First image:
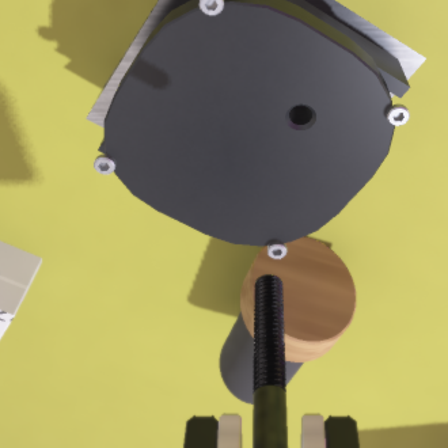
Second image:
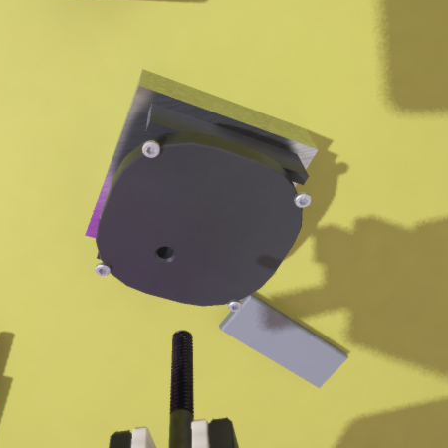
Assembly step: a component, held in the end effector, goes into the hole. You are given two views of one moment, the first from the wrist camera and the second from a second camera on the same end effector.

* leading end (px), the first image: (268, 283)
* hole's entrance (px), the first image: (300, 117)
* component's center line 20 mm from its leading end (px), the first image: (270, 438)
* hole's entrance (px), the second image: (165, 254)
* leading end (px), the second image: (182, 336)
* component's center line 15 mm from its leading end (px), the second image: (181, 414)
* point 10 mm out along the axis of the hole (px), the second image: (164, 282)
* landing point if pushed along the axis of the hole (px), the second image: (180, 231)
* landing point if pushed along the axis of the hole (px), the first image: (269, 148)

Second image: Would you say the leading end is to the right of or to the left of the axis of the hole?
right

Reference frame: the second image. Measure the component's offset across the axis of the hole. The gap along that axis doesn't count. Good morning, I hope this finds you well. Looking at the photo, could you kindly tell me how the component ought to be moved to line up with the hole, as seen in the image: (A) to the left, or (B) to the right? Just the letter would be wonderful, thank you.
A

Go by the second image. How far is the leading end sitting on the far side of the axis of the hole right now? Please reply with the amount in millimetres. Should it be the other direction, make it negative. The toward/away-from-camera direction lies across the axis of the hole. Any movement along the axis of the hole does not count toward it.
-8.0

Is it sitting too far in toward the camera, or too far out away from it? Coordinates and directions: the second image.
Too far in toward the camera

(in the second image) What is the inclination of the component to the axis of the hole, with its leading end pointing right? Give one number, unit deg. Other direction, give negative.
1

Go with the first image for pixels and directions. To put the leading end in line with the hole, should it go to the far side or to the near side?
near side

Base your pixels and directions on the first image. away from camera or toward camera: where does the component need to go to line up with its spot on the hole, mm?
toward camera, 6.7 mm
